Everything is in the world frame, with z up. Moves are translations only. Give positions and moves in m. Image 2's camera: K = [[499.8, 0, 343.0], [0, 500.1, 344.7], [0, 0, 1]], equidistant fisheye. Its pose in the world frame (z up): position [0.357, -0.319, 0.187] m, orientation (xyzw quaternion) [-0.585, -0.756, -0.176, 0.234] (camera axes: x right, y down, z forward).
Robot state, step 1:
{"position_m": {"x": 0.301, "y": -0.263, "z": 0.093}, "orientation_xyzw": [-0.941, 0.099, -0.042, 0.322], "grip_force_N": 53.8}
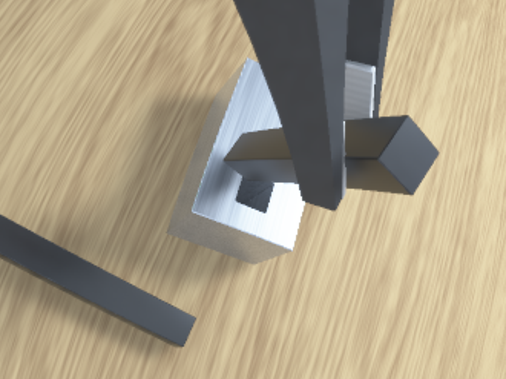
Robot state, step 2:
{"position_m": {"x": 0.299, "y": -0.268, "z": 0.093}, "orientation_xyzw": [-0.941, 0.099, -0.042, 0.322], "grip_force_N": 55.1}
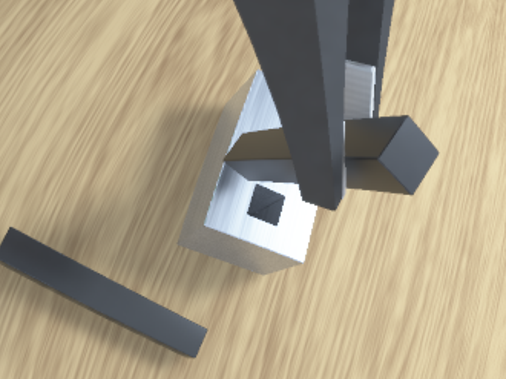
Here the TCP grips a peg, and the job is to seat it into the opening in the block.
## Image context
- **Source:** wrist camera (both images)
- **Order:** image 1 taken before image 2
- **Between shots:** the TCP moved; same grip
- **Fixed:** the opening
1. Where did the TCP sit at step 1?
{"x": 0.301, "y": -0.263, "z": 0.093}
